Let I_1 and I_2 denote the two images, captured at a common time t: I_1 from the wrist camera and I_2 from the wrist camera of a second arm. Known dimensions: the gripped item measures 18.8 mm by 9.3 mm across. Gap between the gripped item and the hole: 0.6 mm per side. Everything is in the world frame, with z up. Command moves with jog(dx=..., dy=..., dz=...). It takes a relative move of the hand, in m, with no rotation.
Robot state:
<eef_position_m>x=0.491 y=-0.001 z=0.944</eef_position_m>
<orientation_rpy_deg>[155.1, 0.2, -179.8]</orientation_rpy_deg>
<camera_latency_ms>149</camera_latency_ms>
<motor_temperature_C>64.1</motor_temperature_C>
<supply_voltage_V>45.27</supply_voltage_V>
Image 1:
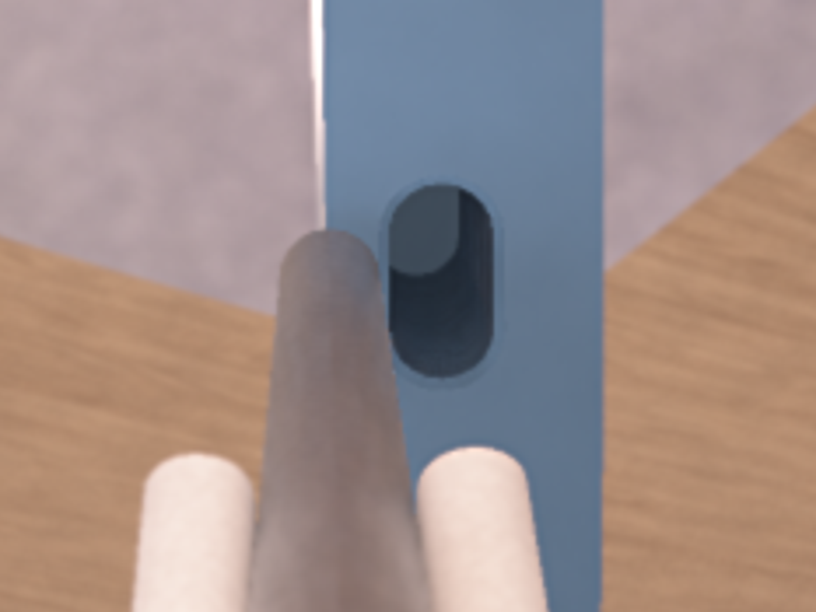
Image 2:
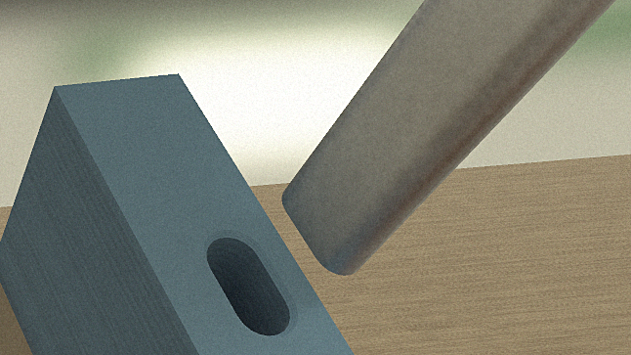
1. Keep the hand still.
jog(dx=0.000, dy=0.000, dz=0.000)
